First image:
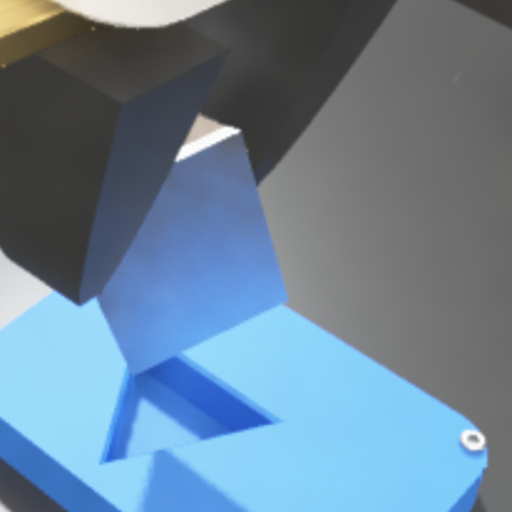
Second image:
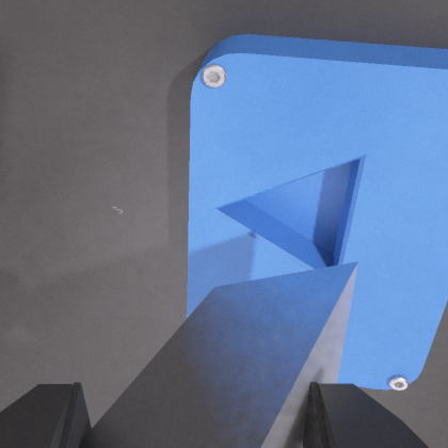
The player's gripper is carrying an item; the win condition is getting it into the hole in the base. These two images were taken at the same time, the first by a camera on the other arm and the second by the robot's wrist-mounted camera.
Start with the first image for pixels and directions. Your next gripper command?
Swing the item's rear end 15° right and 13° farther from the camera, pivoting on its tip. Roll it 2° clockwise, as seen from its rear end. Move the item 1.9 mm left and 0.8 mm farther from the camera. Then slide it straight in.
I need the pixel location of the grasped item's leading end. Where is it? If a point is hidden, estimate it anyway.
(192, 304)
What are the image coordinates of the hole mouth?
(173, 400)
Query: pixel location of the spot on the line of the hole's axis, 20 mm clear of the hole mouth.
(179, 337)
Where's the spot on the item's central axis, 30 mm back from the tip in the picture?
(160, 219)
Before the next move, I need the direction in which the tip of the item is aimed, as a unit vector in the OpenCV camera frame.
[0.25, 0.64, 0.73]
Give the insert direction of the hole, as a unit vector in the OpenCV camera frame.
[-0.03, 0.79, 0.61]
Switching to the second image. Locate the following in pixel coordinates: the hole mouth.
(302, 221)
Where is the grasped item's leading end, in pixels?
(300, 312)
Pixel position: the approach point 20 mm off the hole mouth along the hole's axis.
(300, 272)
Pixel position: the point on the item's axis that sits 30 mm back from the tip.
(241, 412)
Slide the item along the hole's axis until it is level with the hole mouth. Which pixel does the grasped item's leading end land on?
(303, 227)
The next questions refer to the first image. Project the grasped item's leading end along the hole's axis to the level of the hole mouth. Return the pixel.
(182, 404)
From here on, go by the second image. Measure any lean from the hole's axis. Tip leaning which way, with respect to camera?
Away from the camera.
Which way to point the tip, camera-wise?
Toward the camera.
